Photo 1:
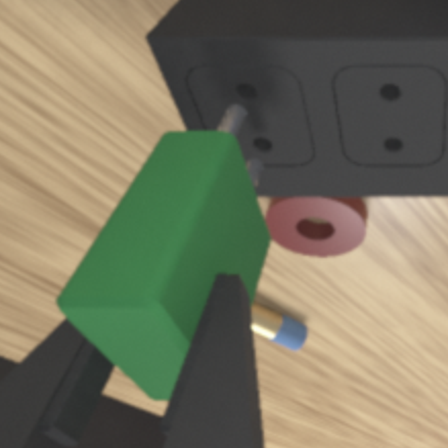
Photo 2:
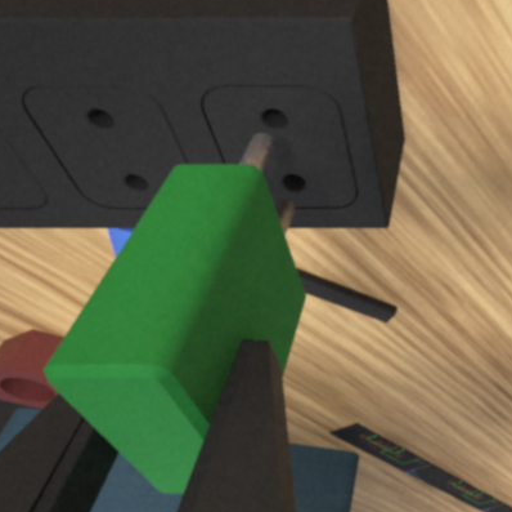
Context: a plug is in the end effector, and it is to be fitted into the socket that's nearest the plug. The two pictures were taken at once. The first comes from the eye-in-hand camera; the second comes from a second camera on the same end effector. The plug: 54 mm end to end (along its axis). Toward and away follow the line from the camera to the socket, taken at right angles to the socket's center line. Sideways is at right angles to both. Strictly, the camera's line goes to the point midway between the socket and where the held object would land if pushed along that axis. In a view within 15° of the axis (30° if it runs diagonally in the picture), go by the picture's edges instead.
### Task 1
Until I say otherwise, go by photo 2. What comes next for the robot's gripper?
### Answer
It's lined up and straight, so slide it straight in.
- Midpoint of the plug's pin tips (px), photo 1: (247, 137)
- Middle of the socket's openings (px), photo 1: (254, 120)
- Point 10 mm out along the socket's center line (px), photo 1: (243, 146)
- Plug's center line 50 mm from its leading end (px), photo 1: (160, 337)
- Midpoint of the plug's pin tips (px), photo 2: (275, 173)
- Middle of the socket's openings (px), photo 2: (284, 153)
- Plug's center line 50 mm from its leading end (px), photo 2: (171, 415)
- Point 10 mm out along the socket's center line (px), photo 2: (271, 184)
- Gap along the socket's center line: 6.7 mm
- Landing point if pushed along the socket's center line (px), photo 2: (284, 152)
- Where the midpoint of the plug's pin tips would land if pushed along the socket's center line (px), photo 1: (254, 120)
